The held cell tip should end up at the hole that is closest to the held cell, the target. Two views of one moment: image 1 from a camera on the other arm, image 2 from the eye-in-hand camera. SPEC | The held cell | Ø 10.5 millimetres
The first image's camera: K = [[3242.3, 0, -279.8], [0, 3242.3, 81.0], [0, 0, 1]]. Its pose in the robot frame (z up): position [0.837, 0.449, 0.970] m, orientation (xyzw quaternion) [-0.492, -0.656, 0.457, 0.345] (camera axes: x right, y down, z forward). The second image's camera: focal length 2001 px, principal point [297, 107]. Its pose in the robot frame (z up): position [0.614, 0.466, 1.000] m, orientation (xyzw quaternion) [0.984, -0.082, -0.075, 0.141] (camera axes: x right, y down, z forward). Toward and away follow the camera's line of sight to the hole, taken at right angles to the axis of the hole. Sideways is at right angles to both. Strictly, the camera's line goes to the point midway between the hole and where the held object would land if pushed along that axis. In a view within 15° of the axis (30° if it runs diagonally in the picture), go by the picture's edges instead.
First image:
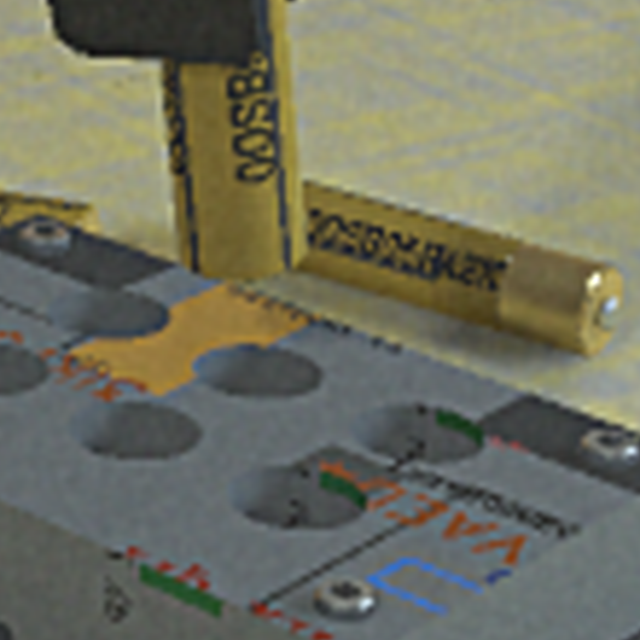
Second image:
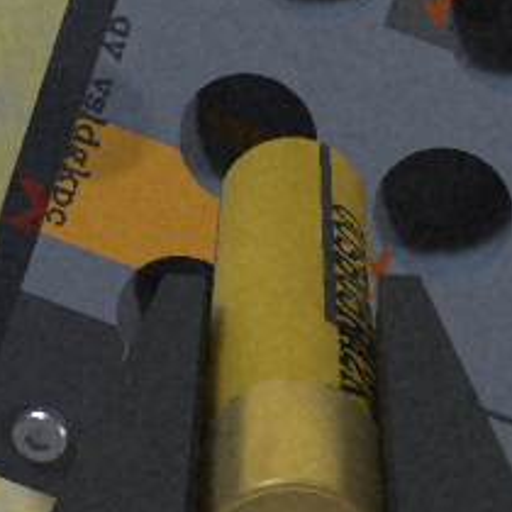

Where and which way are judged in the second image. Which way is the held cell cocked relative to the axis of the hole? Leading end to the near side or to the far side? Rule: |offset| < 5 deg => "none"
none
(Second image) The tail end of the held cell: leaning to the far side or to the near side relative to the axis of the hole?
far side
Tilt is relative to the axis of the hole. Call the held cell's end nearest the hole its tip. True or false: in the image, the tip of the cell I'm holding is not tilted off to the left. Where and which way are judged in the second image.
False
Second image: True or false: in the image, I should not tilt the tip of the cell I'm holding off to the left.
True
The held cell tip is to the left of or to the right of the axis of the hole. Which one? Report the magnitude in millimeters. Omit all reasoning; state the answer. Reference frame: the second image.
right, 5 mm
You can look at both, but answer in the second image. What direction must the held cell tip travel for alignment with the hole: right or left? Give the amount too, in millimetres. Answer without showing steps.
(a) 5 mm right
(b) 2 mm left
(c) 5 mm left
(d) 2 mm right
c
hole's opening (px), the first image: [257, 371]
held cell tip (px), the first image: [242, 254]
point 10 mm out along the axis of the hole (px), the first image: [264, 263]
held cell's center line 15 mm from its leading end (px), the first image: [227, 90]
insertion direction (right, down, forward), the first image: [0.00, 0.94, 0.34]
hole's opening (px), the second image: [247, 140]
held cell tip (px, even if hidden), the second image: [292, 201]
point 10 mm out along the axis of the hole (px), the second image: [227, 182]
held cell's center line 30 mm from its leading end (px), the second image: [291, 423]
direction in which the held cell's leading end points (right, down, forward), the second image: [0.00, -0.39, 0.92]
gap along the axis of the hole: 13 mm
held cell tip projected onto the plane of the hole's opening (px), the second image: [312, 147]
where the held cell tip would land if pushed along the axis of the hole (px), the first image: [234, 393]
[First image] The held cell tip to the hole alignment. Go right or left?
right
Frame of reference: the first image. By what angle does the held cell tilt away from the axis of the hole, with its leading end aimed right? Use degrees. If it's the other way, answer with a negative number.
7.7
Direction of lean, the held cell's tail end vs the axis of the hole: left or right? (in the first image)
left
